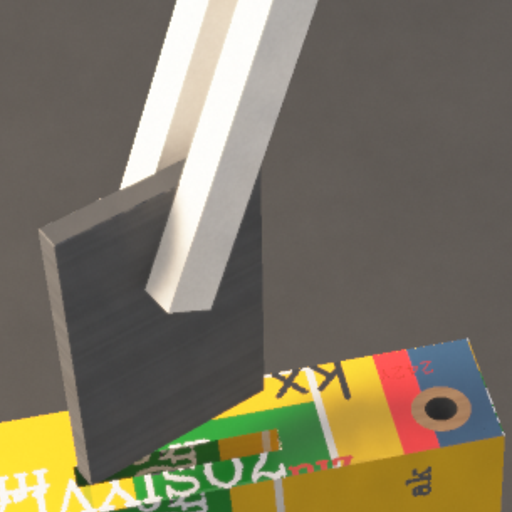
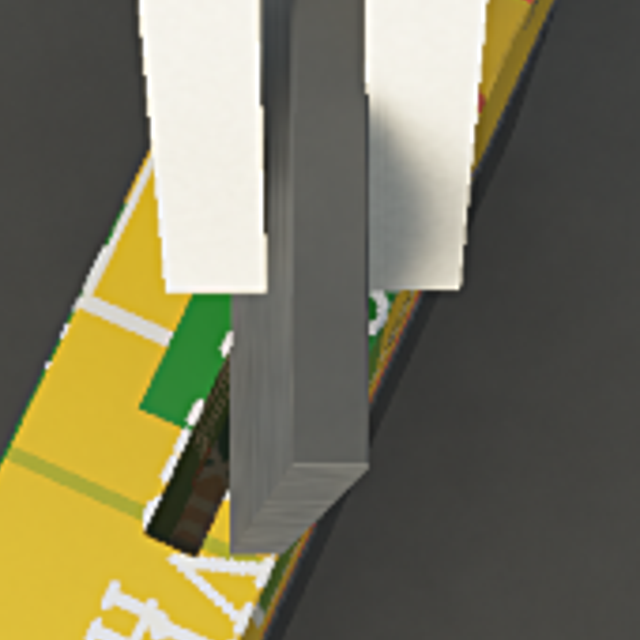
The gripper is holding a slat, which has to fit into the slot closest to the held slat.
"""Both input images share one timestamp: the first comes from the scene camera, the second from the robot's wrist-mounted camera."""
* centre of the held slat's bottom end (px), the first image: x=173, y=429
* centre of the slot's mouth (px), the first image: x=178, y=458
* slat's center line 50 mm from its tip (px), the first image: x=157, y=252
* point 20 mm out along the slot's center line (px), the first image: x=166, y=389
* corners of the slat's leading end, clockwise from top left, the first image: x=78, y=470, x=250, y=375, x=264, y=390, x=91, y=486
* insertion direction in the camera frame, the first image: [0.00, 0.62, 0.78]
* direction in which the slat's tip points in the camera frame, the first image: [-0.06, 0.56, 0.83]
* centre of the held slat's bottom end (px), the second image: x=256, y=339
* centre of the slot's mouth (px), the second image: x=259, y=355
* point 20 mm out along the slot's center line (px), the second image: x=253, y=315
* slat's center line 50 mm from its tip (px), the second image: x=306, y=206
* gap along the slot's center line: 8.4 mm
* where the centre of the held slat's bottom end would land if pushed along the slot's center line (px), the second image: x=258, y=355
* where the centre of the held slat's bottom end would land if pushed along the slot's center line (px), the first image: x=177, y=457
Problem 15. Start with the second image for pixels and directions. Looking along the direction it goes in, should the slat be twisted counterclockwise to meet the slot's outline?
No.
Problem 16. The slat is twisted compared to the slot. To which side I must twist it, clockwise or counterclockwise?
Clockwise
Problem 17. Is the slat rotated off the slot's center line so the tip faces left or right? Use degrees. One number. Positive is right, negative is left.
-6
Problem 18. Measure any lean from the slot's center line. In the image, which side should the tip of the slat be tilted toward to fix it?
Right
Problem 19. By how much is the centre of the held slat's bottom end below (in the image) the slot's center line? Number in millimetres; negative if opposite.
0.0
